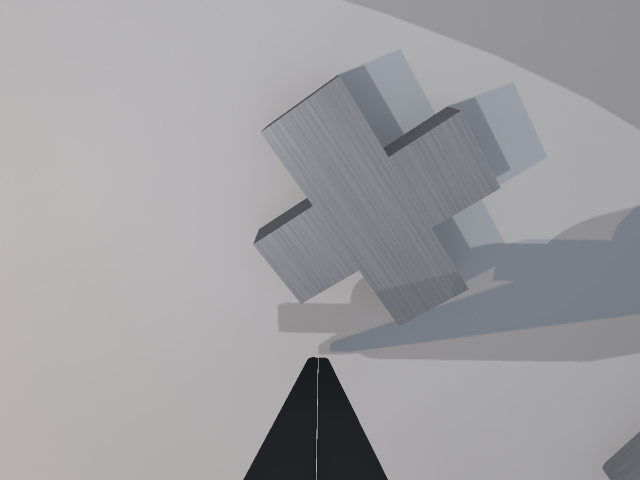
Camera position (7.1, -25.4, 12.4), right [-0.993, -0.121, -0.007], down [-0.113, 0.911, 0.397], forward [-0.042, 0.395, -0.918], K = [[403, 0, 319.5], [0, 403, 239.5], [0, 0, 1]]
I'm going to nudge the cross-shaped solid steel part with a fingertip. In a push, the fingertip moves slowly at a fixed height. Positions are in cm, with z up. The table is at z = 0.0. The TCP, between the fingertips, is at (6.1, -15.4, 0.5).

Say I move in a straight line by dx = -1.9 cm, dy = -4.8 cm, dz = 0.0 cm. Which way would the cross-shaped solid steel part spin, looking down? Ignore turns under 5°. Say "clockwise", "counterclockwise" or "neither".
counterclockwise

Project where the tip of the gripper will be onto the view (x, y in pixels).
(394, 248)

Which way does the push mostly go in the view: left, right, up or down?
up

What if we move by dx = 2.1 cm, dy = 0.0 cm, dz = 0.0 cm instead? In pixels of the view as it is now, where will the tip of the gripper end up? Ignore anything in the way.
(261, 355)
